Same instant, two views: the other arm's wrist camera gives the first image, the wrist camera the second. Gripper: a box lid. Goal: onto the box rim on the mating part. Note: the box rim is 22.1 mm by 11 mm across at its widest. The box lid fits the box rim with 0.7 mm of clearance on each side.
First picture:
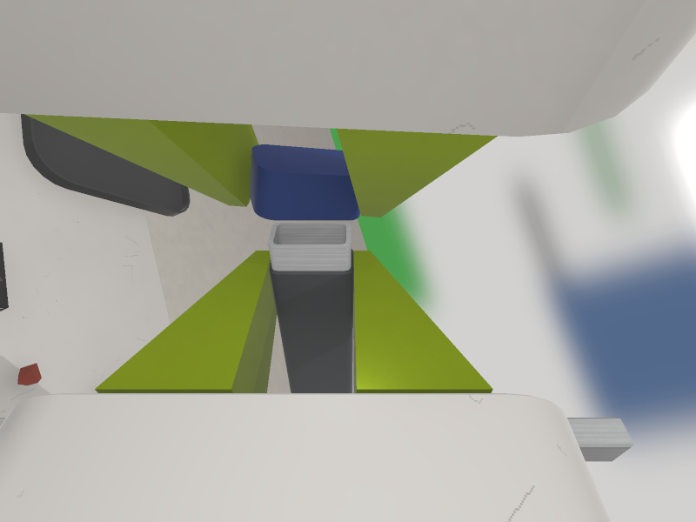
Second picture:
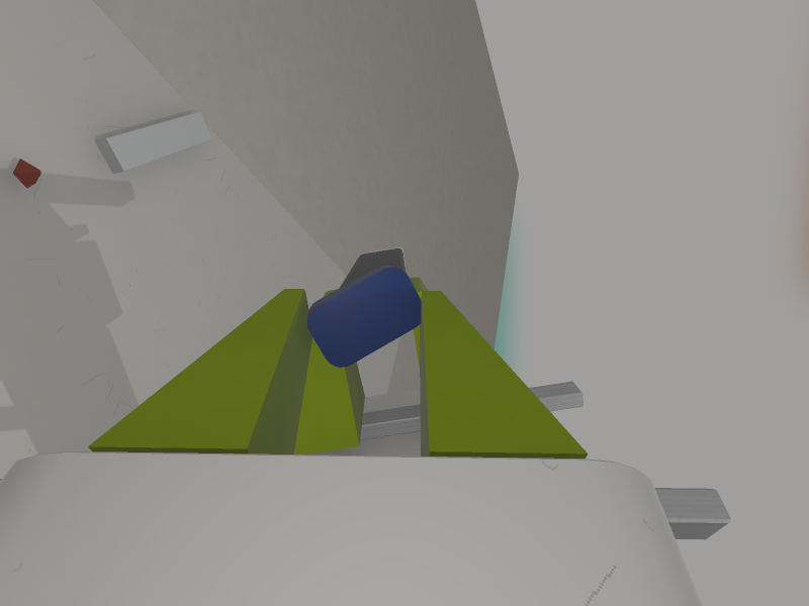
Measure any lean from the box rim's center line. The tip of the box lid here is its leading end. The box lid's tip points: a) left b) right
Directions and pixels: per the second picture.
a
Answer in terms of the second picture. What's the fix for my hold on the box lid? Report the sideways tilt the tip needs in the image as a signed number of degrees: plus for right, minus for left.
8°
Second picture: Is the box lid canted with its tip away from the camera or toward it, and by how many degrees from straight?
Tip away from the camera, 9°
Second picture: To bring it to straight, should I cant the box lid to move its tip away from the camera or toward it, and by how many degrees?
Tip toward the camera, 9°
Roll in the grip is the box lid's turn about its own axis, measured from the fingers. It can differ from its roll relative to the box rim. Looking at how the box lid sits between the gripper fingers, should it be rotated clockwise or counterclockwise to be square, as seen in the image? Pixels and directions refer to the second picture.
Clockwise
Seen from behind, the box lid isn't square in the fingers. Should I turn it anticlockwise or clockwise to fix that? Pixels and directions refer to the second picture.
clockwise
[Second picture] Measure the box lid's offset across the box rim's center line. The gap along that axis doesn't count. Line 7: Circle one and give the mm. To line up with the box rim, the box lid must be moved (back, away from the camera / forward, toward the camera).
Back, away from the camera, 2.7 mm
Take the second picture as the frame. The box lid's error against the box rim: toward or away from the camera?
Toward
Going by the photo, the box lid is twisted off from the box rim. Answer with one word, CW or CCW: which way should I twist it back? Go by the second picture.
CW
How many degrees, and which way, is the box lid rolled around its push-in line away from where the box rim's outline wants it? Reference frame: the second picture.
19° counterclockwise.
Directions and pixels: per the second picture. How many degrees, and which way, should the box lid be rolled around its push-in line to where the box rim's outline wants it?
19° clockwise.
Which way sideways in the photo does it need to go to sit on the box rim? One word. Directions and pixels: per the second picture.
right
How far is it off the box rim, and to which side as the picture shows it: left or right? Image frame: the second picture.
2.5 mm to the left
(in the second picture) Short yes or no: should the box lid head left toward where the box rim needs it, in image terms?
No
